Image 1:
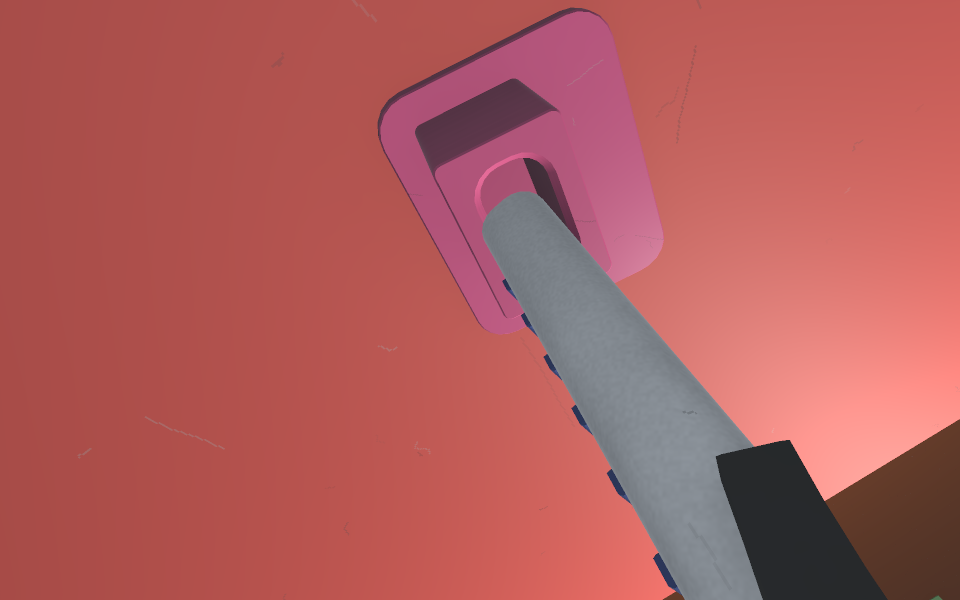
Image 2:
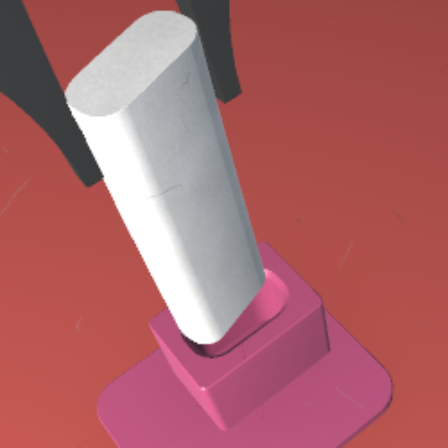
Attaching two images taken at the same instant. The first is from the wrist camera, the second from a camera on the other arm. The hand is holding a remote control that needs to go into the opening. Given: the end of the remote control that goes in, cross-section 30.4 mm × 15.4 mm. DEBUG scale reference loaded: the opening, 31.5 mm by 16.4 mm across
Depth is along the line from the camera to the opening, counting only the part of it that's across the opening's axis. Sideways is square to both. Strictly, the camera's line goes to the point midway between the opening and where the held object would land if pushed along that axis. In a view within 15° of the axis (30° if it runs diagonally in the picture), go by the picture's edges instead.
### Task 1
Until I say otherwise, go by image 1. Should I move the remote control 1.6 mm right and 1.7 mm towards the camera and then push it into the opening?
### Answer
No. Twist the remote control 16 degrees clockwise, as seen from its back end. Then make that move, and guide it straight in.

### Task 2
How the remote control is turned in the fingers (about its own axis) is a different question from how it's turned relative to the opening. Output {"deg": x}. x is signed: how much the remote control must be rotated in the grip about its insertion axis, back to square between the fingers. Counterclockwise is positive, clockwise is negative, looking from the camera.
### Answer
{"deg": -17}

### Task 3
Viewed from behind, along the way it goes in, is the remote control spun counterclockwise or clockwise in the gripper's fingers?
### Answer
counterclockwise
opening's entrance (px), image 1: (530, 224)
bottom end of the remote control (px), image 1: (538, 248)
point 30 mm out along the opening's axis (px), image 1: (575, 289)
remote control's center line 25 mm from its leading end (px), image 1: (581, 309)
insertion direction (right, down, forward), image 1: [-0.23, -0.52, 0.82]
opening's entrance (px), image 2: (234, 311)
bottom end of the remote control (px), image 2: (222, 299)
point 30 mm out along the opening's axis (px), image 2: (216, 256)
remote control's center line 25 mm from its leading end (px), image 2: (204, 254)
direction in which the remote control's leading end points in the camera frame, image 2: [0.05, 0.59, 0.80]
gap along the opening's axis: 8.0 mm
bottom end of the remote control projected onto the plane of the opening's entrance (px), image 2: (226, 312)
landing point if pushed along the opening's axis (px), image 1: (528, 233)
